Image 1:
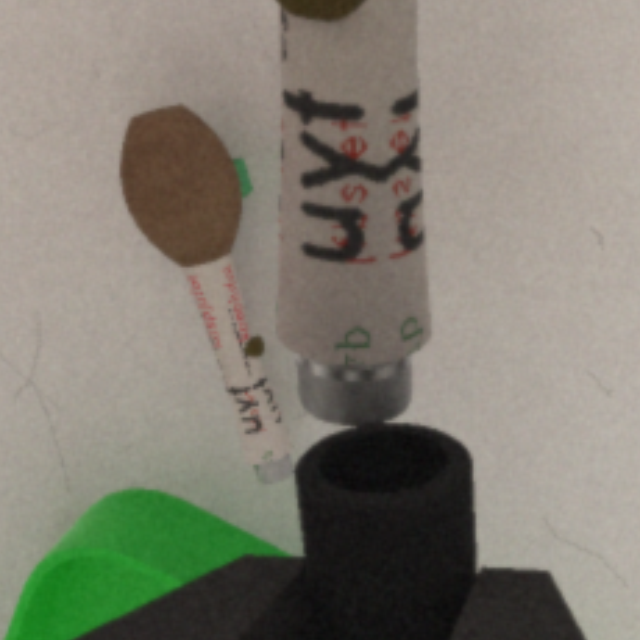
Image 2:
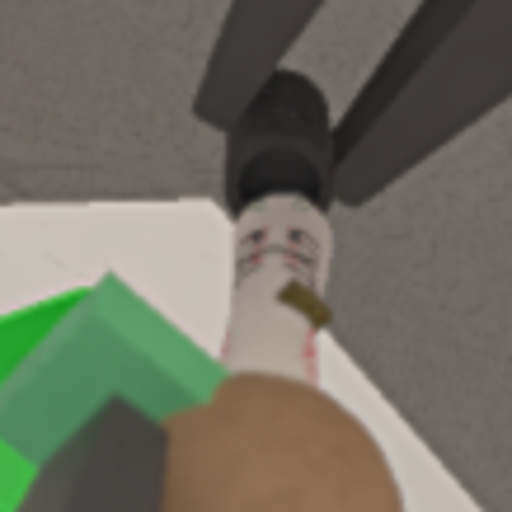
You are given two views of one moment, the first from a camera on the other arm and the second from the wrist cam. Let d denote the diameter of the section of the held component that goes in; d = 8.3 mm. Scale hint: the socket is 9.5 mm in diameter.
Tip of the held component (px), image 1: [355, 399]
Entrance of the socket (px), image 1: [383, 461]
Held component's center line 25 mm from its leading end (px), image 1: [349, 53]
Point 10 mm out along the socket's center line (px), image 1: [372, 335]
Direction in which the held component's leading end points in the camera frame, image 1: [-0.06, 0.82, 0.58]
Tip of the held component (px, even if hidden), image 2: [284, 226]
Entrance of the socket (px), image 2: [279, 186]
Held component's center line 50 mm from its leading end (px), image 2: [260, 438]
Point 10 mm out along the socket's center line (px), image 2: [279, 221]
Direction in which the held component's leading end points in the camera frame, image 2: [0.00, -0.42, 0.91]
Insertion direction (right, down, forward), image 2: [-0.04, -0.47, 0.88]
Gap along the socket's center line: 3.7 mm
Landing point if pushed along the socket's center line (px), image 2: [283, 213]
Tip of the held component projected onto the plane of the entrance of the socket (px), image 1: [359, 443]
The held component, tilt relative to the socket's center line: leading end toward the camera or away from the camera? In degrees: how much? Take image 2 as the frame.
Away, 3.5°
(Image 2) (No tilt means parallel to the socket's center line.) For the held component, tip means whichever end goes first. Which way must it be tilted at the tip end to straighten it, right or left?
left
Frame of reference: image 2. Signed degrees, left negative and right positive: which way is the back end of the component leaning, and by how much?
-2.7°
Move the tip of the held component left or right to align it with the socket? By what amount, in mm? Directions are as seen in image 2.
Left, 0.5 mm
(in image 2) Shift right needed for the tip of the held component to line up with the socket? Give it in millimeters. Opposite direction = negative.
-0.5
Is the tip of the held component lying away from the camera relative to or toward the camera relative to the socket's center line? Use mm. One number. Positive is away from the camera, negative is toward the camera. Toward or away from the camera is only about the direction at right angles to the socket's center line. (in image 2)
3.4
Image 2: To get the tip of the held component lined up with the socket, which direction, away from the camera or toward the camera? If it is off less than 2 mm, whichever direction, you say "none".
Toward
